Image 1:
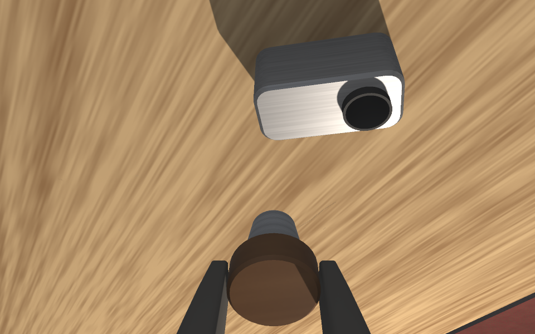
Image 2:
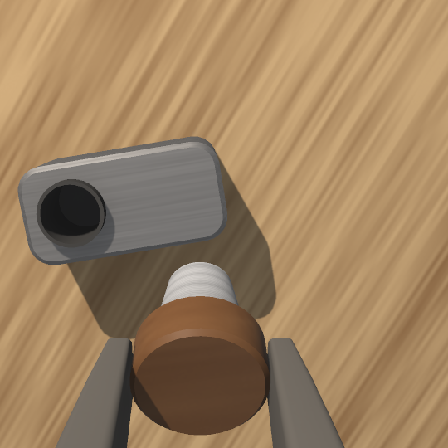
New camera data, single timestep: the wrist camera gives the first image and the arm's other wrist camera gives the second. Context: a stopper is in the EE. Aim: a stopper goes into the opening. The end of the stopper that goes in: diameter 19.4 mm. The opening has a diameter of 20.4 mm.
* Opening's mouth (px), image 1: (367, 112)
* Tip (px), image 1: (273, 228)
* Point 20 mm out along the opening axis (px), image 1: (373, 142)
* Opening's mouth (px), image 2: (70, 214)
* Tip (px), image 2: (200, 289)
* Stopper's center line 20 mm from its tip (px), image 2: (200, 345)
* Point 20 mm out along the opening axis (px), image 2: (58, 225)
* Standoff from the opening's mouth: 70.0 mm
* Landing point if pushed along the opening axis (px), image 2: (198, 230)
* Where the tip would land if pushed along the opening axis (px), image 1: (274, 102)
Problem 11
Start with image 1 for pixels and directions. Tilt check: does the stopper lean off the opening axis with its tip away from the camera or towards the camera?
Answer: Away
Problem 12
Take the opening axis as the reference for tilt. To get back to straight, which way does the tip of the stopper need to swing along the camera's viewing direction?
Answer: Toward the camera
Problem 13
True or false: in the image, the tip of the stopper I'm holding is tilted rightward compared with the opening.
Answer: False
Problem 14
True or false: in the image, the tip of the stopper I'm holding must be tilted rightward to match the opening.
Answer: True
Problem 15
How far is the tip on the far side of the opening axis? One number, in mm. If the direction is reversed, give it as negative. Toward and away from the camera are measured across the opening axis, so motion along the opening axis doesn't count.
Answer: -12.5
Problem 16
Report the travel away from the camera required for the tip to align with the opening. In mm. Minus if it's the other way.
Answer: 12.5
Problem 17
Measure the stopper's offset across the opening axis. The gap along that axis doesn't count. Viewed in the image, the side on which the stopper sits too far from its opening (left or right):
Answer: Left
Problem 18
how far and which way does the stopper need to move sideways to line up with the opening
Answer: 42.0 mm right
